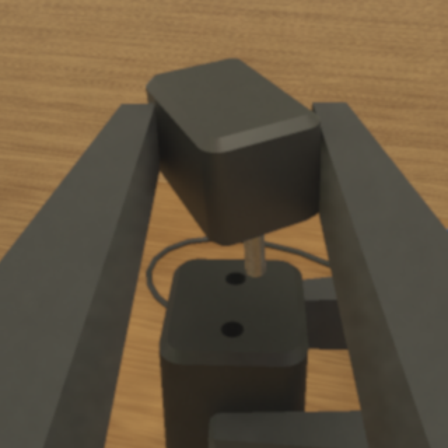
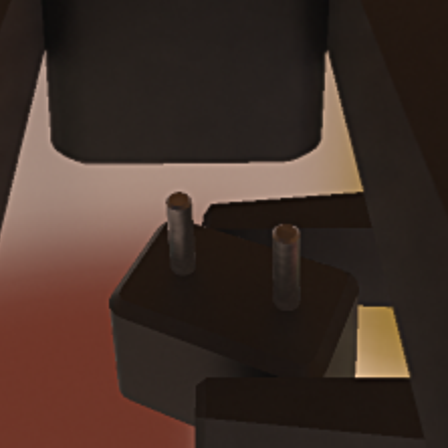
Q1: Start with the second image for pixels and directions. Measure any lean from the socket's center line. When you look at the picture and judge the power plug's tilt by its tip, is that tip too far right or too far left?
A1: The tip is too far left.
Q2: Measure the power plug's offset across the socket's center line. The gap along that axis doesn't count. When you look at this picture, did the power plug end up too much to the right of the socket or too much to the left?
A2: right
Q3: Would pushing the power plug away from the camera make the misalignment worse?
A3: No
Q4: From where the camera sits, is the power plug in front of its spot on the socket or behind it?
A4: in front
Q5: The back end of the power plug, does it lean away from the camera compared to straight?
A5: Yes
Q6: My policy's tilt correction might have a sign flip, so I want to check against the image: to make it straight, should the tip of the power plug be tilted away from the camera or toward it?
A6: The tip should be tilted away from the camera.
